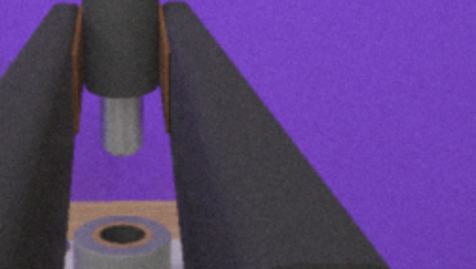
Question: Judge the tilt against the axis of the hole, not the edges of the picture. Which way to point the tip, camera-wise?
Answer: Toward the camera.
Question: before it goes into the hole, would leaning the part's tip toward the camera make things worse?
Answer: no
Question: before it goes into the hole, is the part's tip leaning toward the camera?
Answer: no
